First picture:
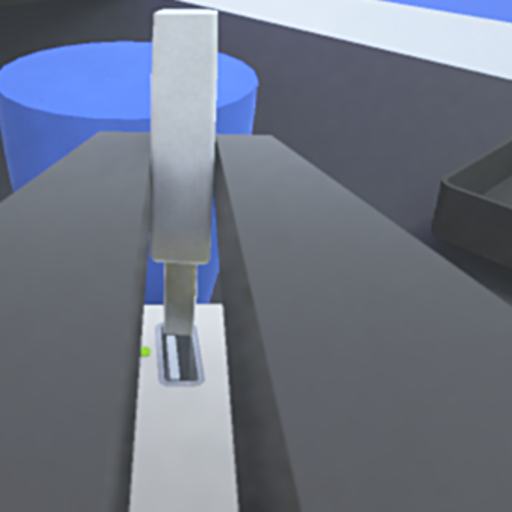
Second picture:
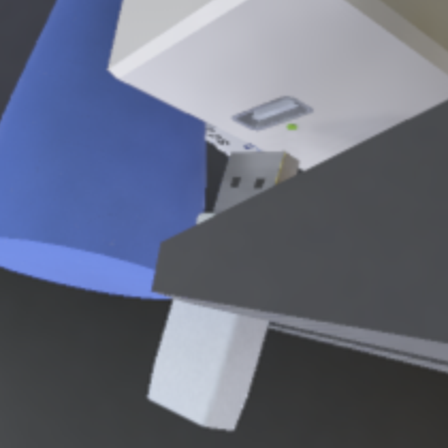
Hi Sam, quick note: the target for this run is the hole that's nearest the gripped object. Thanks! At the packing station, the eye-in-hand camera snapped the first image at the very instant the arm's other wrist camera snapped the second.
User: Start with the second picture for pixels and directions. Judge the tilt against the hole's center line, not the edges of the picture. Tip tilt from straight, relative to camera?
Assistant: 7° toward the camera.
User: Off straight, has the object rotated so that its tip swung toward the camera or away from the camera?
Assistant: Toward the camera
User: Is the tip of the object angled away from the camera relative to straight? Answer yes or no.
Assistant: no
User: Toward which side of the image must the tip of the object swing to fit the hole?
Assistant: Left
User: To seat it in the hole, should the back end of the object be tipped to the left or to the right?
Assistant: right
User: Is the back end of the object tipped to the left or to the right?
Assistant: left
